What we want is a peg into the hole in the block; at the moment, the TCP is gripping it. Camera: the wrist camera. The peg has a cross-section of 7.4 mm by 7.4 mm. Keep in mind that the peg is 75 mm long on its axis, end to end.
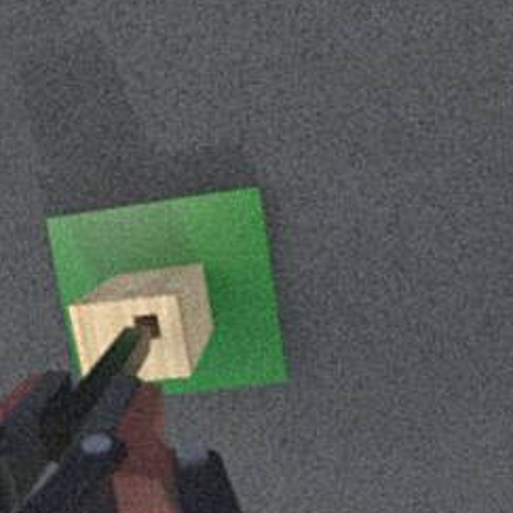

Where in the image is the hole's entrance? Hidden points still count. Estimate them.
(146, 327)

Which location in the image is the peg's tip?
(138, 337)

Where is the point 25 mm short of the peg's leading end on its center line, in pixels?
(121, 363)

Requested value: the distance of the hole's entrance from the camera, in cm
18.5 cm

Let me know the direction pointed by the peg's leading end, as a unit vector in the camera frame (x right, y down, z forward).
[-0.04, -0.07, 1.00]

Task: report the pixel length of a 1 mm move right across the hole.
3.0

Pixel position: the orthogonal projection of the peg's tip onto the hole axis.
(136, 340)

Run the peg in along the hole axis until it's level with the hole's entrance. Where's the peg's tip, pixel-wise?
(149, 325)

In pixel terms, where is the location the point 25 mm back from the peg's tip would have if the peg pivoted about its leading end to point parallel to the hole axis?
(113, 367)

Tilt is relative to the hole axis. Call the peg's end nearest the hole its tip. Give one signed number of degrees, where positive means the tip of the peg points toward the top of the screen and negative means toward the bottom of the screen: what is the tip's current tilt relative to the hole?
-3

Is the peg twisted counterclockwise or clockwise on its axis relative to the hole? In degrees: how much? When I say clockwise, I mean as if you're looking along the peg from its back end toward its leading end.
8 degrees clockwise

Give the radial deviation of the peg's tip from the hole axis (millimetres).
1
